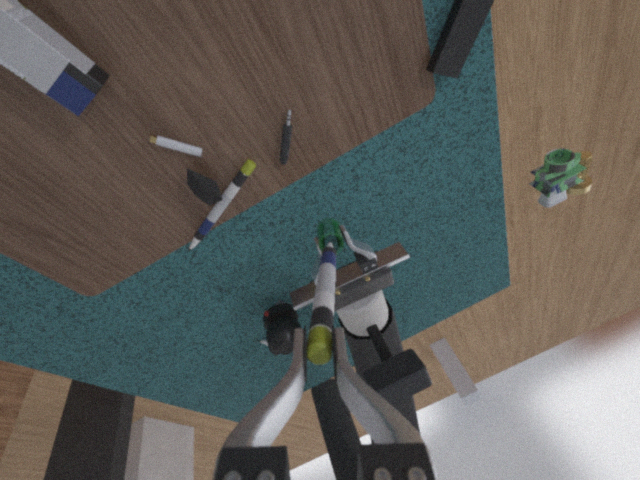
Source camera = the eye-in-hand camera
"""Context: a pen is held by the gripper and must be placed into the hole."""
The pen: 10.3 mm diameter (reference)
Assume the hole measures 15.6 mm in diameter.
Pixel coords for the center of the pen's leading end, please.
(330, 241)
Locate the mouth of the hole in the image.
(331, 244)
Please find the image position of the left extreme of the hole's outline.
(321, 245)
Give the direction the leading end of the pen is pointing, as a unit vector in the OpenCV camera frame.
[0.09, -0.34, 0.93]
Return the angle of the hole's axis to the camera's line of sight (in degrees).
21
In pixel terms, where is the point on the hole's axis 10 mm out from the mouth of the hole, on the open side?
(331, 248)
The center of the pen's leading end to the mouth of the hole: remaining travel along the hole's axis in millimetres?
20 mm
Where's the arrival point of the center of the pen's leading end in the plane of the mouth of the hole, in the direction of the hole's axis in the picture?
(328, 233)
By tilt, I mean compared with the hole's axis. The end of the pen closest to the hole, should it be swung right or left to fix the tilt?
It should be swung left.
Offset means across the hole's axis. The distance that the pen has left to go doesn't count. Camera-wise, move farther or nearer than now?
Farther
